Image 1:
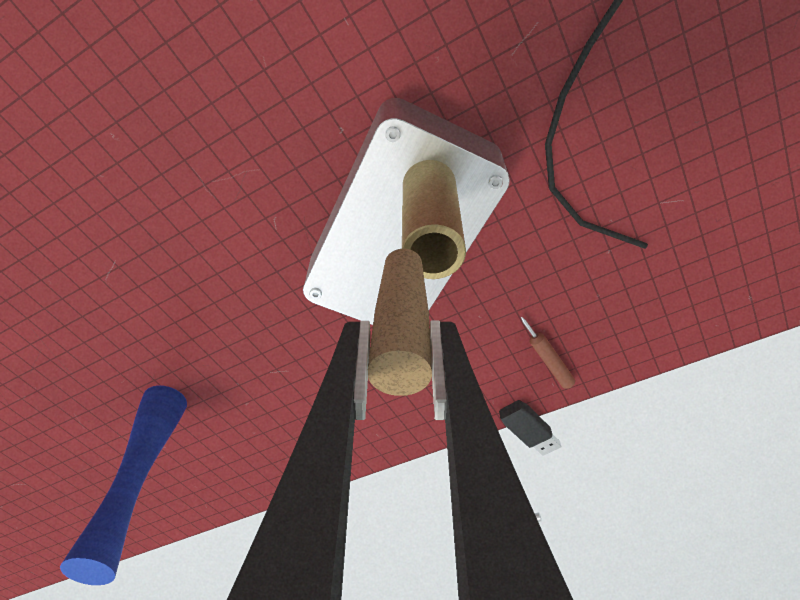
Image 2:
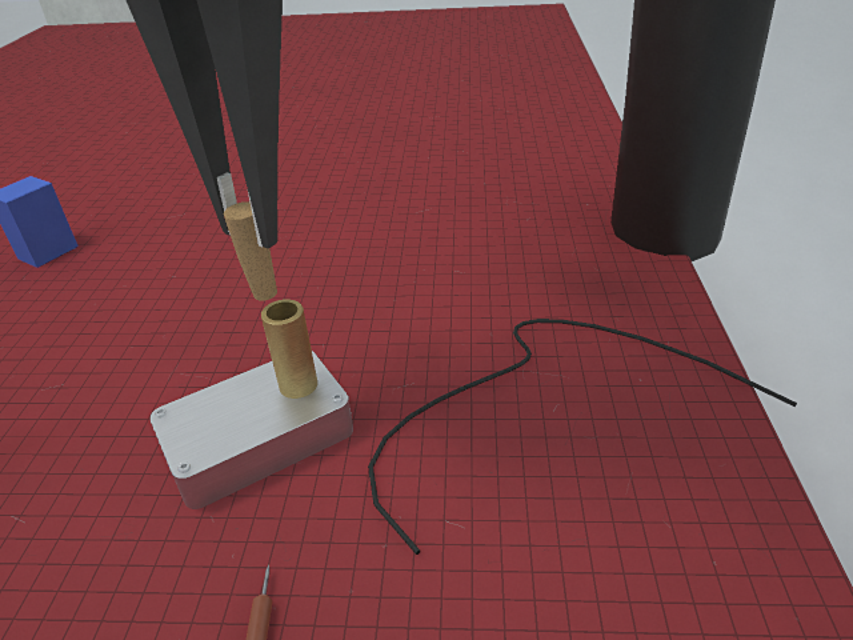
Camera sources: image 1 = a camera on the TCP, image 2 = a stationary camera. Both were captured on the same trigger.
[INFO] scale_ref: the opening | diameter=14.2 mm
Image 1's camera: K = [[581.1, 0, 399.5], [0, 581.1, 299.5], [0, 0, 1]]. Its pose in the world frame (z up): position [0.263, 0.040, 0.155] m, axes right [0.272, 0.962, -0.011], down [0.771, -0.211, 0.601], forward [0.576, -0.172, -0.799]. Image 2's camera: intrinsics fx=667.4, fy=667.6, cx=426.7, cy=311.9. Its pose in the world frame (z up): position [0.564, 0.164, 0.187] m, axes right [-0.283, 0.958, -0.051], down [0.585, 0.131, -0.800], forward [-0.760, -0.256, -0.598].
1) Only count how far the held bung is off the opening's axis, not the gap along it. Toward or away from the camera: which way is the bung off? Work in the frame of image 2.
Away from the camera

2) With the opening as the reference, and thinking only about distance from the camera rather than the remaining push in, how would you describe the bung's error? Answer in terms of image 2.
Further from the camera than the target

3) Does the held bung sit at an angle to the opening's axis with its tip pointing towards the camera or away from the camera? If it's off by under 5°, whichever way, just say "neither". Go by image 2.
neither

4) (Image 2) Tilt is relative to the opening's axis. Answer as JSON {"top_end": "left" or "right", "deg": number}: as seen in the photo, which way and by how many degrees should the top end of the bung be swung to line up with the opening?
{"top_end": "right", "deg": 2}
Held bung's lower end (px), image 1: (403, 264)
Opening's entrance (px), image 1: (433, 253)
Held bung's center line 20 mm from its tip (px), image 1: (401, 309)
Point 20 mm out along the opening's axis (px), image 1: (436, 293)
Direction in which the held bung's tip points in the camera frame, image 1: [0.02, -0.63, 0.78]
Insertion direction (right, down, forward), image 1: [0.01, -0.60, 0.80]
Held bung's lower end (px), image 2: (265, 293)
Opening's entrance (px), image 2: (281, 311)
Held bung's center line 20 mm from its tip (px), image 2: (254, 256)
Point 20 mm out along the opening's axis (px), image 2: (273, 274)
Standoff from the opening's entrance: 6 mm
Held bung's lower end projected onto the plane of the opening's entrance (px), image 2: (268, 305)
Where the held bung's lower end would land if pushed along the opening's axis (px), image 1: (403, 251)
